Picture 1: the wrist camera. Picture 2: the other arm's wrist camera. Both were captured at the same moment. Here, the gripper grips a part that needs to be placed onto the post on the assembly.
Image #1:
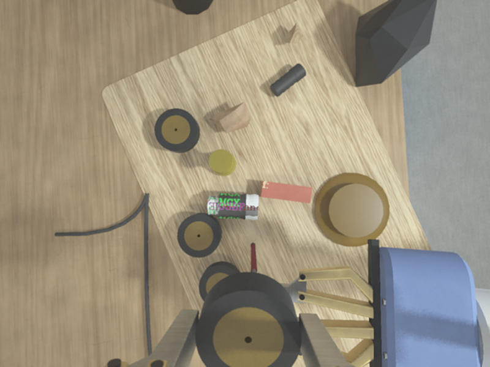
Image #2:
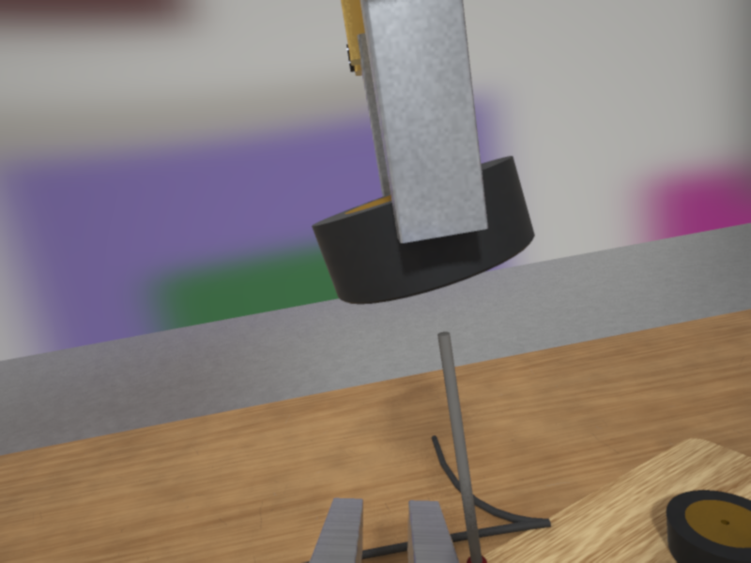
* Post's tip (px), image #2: (443, 333)
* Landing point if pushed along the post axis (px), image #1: (248, 302)
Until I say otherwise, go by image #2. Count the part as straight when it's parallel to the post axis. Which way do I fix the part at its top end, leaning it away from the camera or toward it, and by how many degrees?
Away from the camera, 2°
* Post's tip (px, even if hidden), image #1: (255, 302)
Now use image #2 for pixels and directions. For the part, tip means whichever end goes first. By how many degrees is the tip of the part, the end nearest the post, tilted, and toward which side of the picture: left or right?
9° to the right
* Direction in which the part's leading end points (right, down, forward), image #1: [0.02, -0.15, 0.99]
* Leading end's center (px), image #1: (248, 314)
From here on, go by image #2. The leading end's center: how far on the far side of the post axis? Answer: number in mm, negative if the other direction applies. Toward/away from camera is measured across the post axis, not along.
4.2
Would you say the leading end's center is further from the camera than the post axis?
Yes
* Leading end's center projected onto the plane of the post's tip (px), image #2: (442, 328)
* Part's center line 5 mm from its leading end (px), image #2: (427, 247)
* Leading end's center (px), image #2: (433, 265)
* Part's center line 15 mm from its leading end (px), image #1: (248, 332)
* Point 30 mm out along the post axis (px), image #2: (427, 219)
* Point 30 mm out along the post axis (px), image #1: (256, 326)
